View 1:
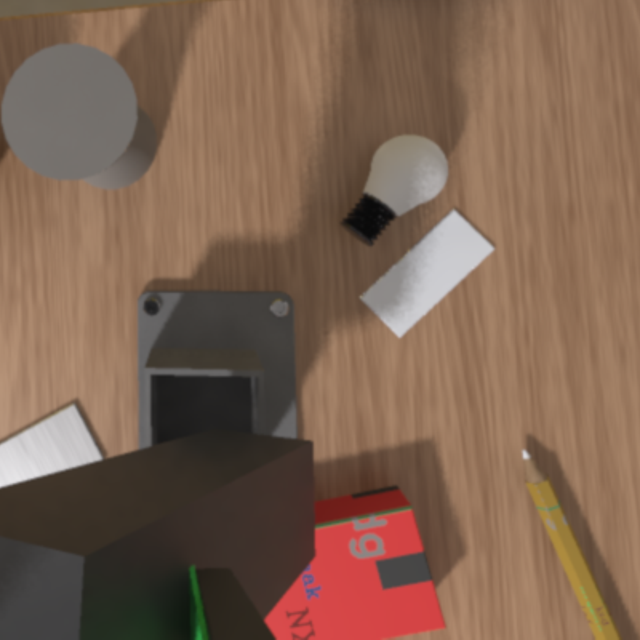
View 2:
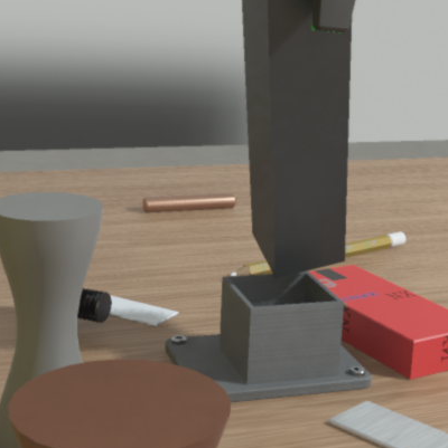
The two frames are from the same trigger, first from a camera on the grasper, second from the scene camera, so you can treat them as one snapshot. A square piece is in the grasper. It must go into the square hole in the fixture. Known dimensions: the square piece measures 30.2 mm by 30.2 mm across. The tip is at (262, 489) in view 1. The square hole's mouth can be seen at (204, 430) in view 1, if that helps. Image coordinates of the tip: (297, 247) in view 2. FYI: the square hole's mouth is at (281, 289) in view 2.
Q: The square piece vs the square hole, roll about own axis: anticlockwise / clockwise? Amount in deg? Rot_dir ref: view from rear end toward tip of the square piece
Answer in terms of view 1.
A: 0°
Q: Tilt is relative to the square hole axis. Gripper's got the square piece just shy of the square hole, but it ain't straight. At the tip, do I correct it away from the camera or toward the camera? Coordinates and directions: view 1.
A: Toward
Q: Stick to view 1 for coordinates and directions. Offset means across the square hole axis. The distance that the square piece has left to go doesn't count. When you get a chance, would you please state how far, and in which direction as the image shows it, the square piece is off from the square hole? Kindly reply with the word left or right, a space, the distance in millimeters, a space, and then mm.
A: right 15.2 mm
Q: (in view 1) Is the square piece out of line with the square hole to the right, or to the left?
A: right
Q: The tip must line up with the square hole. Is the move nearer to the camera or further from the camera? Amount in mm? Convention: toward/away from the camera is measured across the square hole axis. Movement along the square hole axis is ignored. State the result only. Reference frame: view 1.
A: 14.5 mm nearer
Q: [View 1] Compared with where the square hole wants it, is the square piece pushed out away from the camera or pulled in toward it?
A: Pushed out
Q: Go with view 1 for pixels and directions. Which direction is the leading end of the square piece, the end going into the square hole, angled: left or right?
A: right
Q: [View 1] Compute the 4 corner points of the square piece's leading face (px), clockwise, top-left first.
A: (215, 428), (313, 440), (315, 556), (213, 535)
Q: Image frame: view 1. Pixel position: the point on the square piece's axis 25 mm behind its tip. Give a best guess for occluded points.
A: (236, 505)
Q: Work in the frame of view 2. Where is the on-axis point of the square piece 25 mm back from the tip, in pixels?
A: (297, 200)
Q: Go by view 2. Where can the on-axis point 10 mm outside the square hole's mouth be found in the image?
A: (282, 265)
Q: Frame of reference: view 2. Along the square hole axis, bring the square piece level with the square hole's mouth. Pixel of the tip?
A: (296, 274)
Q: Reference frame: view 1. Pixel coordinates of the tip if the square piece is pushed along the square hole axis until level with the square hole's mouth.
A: (258, 472)
